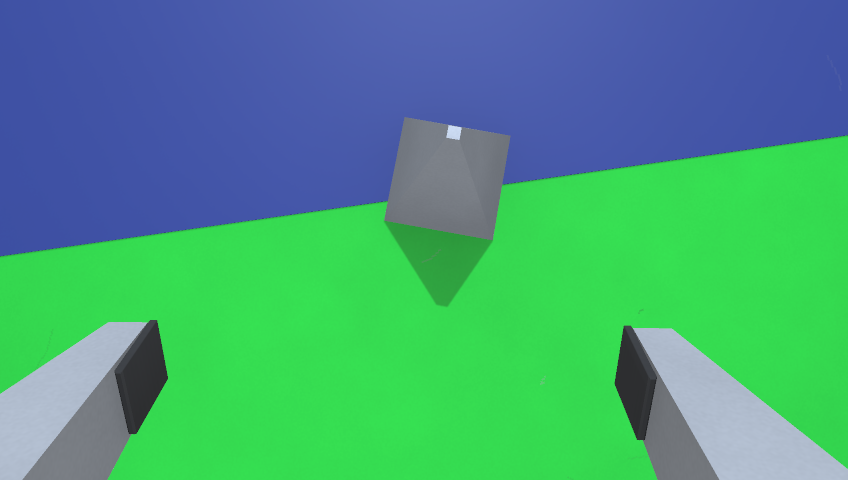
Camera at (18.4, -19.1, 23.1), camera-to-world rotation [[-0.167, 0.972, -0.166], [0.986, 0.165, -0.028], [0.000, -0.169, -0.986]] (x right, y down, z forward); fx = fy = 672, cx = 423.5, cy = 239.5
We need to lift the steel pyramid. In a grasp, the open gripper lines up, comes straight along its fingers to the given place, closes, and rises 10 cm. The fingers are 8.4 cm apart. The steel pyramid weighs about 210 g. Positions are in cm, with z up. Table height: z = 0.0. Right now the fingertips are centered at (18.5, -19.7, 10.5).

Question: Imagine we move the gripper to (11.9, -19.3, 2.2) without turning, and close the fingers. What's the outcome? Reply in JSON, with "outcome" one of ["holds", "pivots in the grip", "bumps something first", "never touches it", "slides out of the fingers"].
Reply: {"outcome": "holds"}

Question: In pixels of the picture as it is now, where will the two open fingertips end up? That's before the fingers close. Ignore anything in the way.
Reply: (323, 148) and (584, 151)

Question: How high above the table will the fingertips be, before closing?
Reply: 2.2 cm
